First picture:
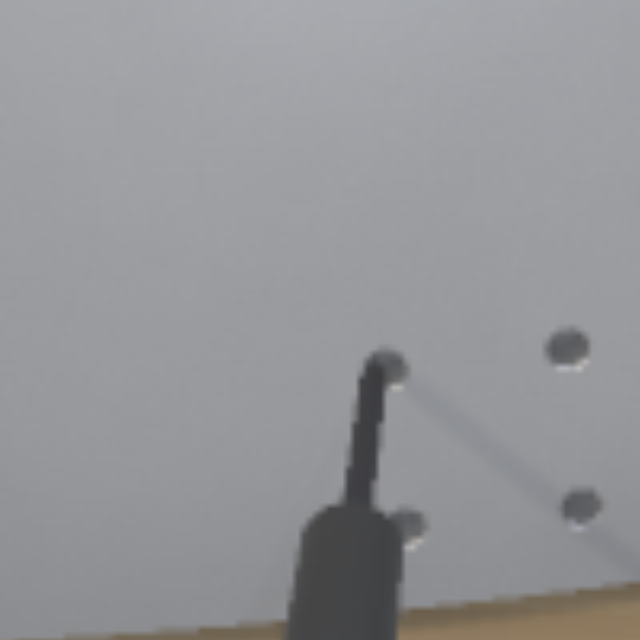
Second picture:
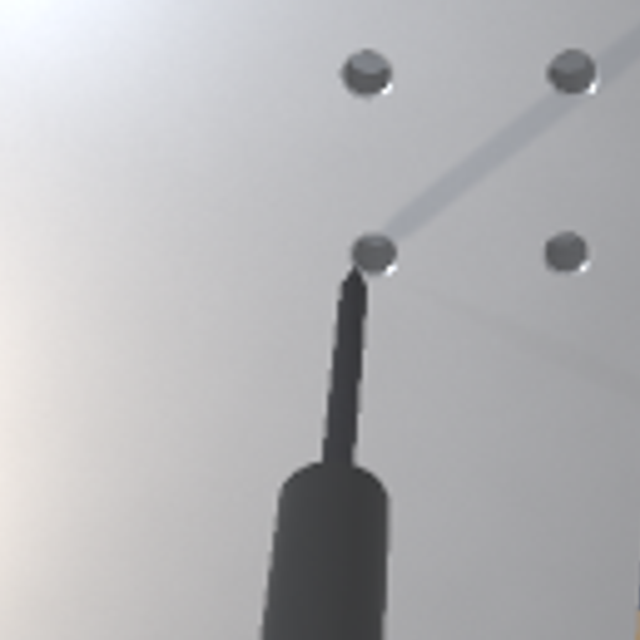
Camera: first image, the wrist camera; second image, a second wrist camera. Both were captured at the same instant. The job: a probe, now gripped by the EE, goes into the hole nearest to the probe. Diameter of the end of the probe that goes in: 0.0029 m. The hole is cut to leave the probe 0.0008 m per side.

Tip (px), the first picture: (375, 361)
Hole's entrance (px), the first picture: (384, 371)
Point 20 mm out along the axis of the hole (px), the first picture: (388, 457)
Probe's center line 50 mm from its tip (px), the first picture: (343, 616)
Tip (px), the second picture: (355, 268)
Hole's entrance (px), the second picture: (374, 255)
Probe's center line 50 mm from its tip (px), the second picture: (326, 598)
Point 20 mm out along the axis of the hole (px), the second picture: (366, 348)
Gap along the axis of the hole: 1.3 mm
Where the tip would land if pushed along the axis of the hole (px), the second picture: (356, 262)
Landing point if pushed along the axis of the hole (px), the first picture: (375, 356)
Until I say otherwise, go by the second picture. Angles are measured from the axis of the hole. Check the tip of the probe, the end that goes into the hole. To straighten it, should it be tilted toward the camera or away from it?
Away from it
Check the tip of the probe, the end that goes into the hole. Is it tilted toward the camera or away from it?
Toward the camera
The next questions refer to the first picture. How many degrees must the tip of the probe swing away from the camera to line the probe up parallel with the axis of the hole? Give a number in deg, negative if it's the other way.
0
